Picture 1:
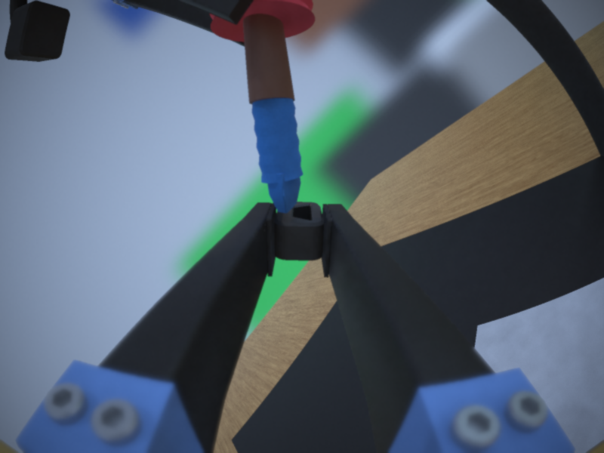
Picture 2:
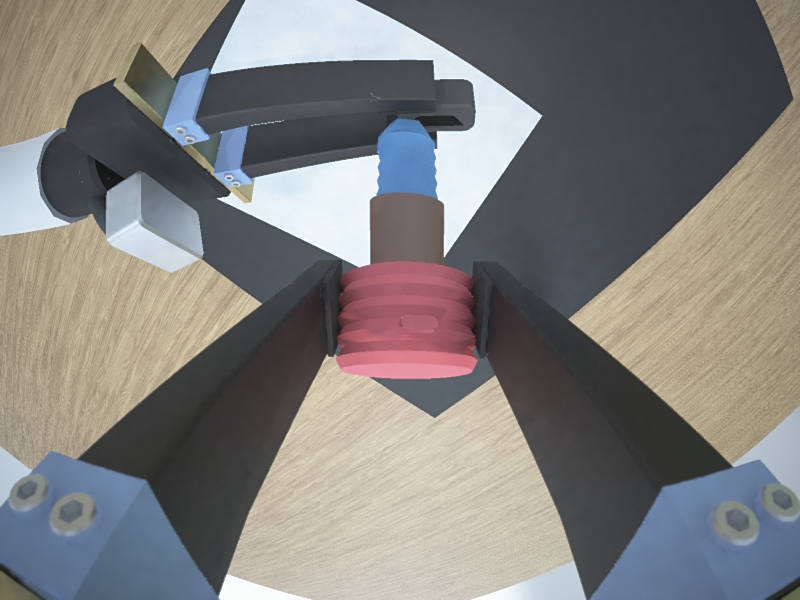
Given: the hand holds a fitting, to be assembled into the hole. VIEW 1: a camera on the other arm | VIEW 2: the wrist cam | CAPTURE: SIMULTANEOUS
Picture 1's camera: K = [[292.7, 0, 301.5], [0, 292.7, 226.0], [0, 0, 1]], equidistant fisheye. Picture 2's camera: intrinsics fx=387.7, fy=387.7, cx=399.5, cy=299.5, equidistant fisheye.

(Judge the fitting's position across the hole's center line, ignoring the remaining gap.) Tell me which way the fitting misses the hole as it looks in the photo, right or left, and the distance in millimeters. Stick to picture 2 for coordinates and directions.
Left, 12 millimeters
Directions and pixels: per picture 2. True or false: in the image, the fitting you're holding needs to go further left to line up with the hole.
False
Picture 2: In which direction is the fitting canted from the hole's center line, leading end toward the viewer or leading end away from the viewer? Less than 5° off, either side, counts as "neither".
away
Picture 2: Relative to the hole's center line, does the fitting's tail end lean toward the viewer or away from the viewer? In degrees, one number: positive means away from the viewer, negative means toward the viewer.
-8
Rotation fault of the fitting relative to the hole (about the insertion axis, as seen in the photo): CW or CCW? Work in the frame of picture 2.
CW
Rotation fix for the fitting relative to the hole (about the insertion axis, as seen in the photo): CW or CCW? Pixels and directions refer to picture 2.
CCW
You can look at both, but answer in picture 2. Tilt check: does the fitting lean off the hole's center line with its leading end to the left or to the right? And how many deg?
left, 1°
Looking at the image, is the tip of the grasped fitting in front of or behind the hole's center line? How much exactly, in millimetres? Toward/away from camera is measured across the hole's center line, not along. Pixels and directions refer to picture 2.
in front, 6 mm
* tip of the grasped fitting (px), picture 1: [286, 208]
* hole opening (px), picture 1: [302, 211]
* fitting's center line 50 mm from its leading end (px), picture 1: [270, 81]
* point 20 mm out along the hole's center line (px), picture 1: [303, 166]
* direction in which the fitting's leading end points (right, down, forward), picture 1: [0.11, 0.94, 0.32]
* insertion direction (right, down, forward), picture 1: [-0.02, 0.94, 0.34]
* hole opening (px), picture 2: [435, 122]
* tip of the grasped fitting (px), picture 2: [407, 123]
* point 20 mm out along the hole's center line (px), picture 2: [437, 159]
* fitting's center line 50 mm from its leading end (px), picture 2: [407, 223]
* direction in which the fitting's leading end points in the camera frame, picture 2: [0.01, -0.95, 0.31]
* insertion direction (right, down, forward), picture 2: [0.01, -0.98, 0.18]
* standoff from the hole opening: 5 mm
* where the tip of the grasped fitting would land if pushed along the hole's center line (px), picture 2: [407, 114]
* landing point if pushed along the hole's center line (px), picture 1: [286, 219]
